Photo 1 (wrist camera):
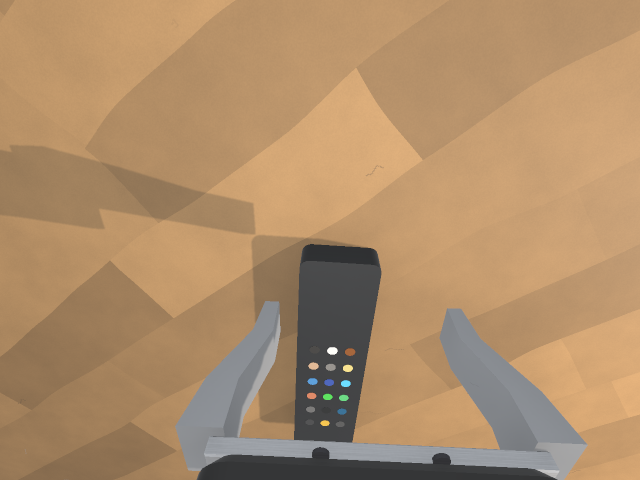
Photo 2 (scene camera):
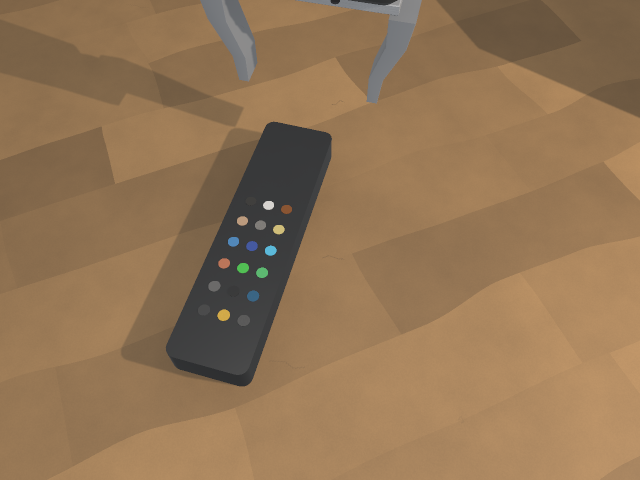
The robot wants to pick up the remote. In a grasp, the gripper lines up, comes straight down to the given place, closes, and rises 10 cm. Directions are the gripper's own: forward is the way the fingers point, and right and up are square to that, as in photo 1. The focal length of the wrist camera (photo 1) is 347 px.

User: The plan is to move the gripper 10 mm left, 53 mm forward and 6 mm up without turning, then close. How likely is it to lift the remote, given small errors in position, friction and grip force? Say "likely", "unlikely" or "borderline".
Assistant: borderline

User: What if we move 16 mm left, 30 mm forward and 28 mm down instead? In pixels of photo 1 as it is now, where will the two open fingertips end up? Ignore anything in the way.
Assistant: [260, 317] and [390, 322]

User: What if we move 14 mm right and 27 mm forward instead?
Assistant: [313, 283] and [456, 289]

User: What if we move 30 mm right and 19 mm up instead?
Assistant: [345, 287] and [519, 294]

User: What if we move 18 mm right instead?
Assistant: [317, 318] and [481, 325]

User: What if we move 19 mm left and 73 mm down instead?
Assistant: [251, 412] and [384, 418]

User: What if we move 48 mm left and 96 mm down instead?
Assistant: [206, 434] and [331, 440]
